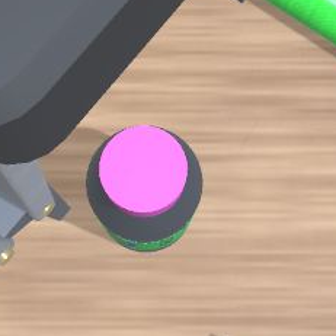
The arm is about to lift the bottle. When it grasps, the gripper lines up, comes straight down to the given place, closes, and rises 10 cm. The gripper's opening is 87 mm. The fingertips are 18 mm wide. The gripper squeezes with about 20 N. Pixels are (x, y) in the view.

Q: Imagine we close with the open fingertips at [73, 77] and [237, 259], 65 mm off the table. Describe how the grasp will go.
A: It's held firmly, and lifts cleanly.
